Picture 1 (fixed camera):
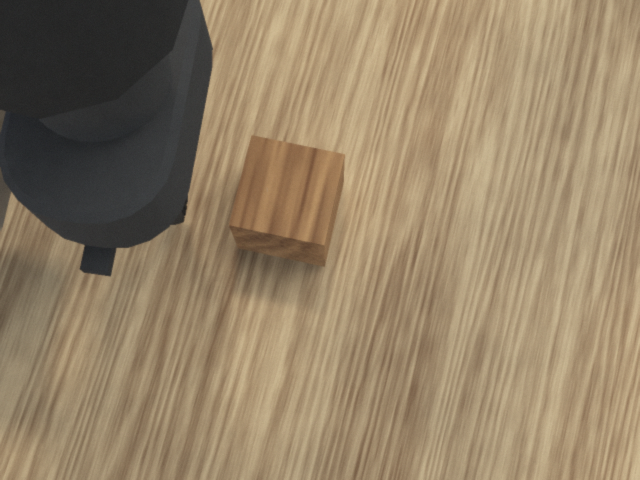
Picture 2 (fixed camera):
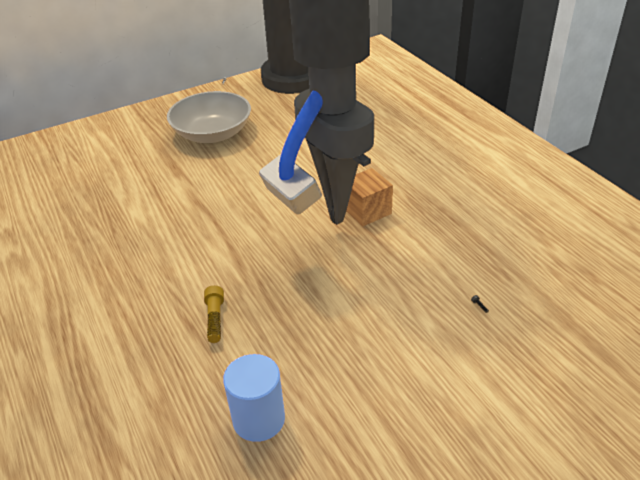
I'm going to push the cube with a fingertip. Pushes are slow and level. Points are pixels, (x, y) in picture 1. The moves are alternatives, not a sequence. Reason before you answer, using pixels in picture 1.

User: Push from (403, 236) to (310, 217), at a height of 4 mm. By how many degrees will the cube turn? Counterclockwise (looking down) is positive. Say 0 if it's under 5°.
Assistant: Center of mass: (289, 203)
The line of the push goes through the center of mass.
That leaves almost no lever to turn it.
Answer: 0

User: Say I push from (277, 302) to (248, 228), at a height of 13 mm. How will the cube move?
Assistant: Center of mass: (289, 203)
Looking along the push, its line passes 20 mm left of the center of mass.
Pushing on the left turns it clockwise.
Answer: It slides, and turns clockwise by about 35° (seen from above).

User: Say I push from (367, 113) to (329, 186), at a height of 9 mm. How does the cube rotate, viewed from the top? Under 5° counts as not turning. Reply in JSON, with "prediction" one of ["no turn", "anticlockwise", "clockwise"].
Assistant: Center of mass: (289, 203)
Looking along the push, its line passes 10 mm left of the center of mass.
Pushing on the left turns it clockwise.
Answer: {"prediction": "clockwise"}

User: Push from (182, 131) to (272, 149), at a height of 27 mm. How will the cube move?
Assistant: Center of mass: (289, 203)
Looking along the push, its line passes 18 mm left of the center of mass.
Pushing on the left turns it clockwise.
Answer: It slides, and turns clockwise by about 20° (seen from above).

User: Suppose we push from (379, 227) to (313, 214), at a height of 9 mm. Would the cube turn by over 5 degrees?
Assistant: Center of mass: (289, 203)
The line of the push goes through the center of mass.
That leaves almost no lever to turn it.
Answer: No

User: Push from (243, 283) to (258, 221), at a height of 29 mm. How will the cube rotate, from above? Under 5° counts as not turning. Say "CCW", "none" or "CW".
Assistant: Center of mass: (289, 203)
Looking along the push, its line passes 9 mm left of the center of mass.
Pushing on the left turns it clockwise.
Answer: CW
